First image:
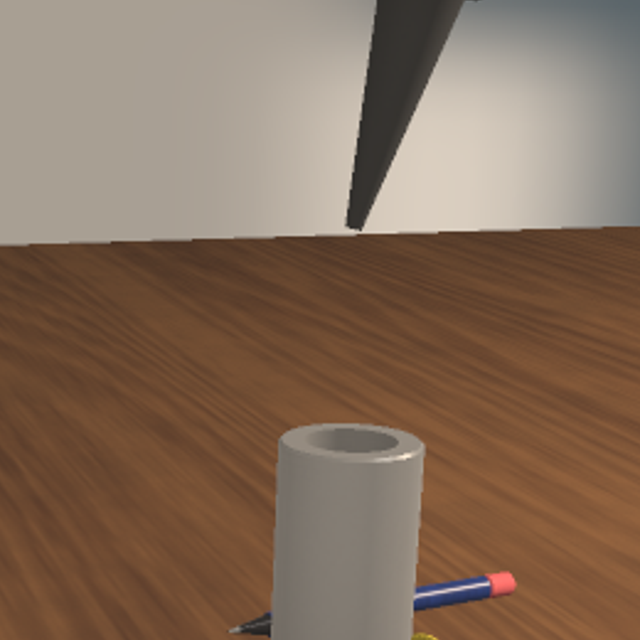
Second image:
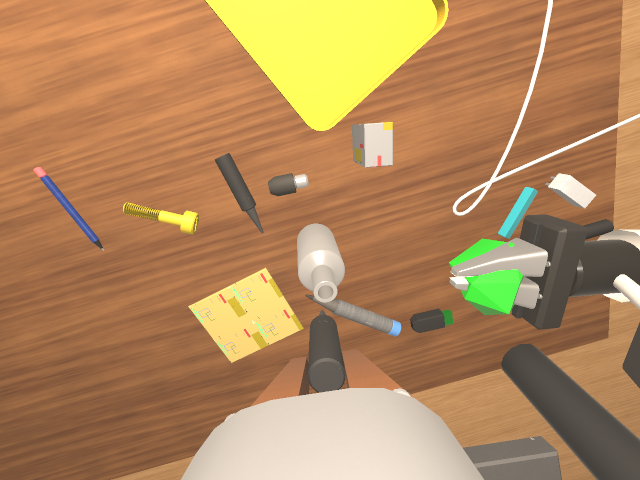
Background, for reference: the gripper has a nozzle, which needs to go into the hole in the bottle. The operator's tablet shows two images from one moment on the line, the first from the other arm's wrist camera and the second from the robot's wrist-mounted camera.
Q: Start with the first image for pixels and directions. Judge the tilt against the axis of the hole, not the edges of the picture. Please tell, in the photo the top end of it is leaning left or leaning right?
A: right
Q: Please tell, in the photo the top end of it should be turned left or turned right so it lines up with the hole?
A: left
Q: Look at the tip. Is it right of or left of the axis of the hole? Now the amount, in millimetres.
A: Left, 1.1 mm
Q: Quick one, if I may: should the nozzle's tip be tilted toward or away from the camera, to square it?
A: Away
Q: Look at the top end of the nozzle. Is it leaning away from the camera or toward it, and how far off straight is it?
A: Away from the camera, 5 degrees
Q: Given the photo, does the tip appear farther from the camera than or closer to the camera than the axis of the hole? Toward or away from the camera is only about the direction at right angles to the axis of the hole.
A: Farther
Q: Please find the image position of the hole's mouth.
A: (351, 440)
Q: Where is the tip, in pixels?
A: (353, 228)
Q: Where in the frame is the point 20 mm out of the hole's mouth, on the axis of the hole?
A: (359, 283)
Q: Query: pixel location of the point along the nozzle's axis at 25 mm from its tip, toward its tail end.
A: (412, 24)
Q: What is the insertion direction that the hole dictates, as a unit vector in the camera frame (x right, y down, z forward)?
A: [-0.01, 0.94, 0.34]
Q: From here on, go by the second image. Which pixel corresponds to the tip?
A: (322, 311)
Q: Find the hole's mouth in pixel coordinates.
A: (325, 292)
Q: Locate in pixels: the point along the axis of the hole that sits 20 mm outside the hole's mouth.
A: (328, 305)
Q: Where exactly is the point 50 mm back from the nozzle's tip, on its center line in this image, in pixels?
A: (324, 341)
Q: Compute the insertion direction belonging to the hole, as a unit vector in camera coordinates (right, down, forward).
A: [-0.08, -0.33, 0.94]
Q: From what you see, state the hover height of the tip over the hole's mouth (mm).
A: 26.0 mm
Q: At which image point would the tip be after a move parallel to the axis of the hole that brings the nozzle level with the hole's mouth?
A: (319, 293)
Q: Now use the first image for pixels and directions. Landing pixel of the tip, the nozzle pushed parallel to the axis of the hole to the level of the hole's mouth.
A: (342, 430)
